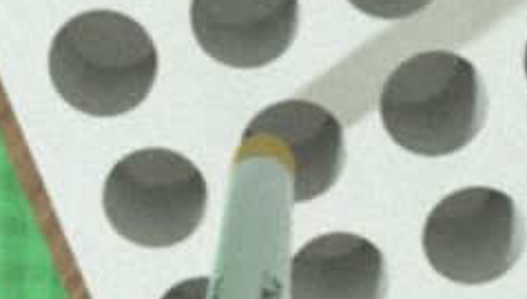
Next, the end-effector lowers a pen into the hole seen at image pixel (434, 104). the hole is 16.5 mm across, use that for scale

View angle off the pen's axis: 15°
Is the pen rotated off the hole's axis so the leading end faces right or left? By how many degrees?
Right, 3°
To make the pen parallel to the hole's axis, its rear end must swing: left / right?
Right
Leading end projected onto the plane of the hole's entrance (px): (261, 150)
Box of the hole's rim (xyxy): [380, 50, 488, 157]
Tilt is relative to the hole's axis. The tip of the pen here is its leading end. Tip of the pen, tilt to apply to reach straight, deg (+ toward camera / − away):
3°
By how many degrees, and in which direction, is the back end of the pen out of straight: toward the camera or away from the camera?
3°, toward the camera
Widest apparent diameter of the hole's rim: 111 px
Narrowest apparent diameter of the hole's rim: 104 px
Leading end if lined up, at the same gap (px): (440, 116)
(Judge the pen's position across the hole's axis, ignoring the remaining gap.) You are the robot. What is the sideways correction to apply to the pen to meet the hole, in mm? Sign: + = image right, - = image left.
+26.8 mm
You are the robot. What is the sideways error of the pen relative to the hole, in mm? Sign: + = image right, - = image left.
-26.8 mm
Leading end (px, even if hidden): (263, 163)
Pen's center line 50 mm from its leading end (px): (250, 277)
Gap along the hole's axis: 6.6 mm
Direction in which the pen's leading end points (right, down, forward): [0.05, -0.34, 0.94]
